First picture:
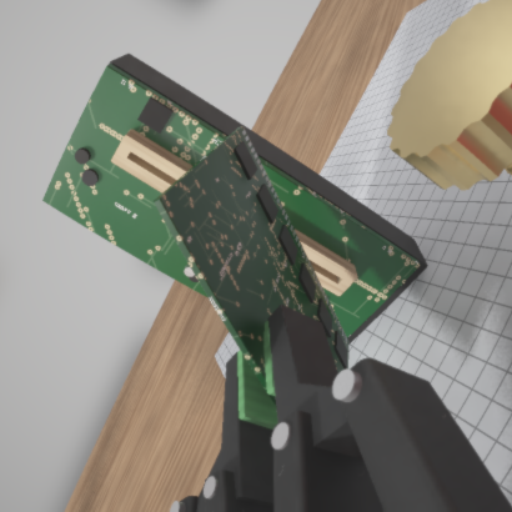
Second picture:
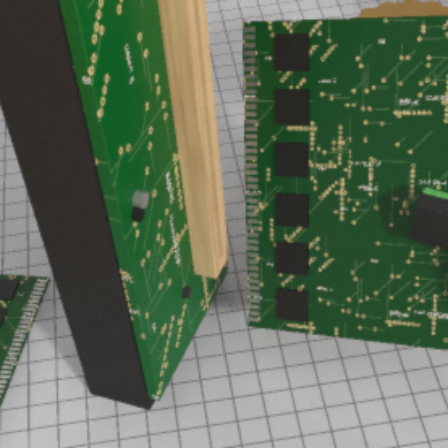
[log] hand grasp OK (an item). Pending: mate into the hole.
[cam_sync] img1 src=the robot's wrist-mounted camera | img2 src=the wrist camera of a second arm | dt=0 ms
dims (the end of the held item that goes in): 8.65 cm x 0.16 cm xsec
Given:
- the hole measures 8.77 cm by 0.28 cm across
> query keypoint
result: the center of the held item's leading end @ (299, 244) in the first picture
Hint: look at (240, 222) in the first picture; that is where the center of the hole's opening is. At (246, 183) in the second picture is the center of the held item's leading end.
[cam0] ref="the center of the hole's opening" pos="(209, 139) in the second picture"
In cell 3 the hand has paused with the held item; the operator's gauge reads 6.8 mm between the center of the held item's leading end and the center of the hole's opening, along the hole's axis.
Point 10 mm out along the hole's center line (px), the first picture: (238, 237)

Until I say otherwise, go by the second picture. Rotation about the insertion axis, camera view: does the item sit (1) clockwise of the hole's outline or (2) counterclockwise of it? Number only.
1

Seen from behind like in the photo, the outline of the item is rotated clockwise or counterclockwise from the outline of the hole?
clockwise
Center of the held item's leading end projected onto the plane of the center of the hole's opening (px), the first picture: (298, 234)

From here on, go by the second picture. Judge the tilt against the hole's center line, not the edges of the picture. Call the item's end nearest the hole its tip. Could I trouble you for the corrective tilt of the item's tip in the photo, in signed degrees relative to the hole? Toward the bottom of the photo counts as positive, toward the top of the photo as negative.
-8°

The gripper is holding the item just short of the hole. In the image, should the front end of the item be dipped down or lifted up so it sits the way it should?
up
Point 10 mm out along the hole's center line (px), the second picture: (244, 146)

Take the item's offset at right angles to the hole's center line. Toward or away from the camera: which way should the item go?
Toward the camera

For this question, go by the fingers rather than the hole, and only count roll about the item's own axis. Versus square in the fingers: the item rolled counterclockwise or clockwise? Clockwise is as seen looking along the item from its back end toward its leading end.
Clockwise
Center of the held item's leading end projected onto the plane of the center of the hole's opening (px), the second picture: (224, 178)
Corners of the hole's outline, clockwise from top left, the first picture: (132, 152), (340, 277), (335, 283), (129, 159)

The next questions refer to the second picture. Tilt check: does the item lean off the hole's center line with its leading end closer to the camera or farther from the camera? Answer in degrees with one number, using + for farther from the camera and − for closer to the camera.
7

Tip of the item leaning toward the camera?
No
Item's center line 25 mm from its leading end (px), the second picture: (327, 187)
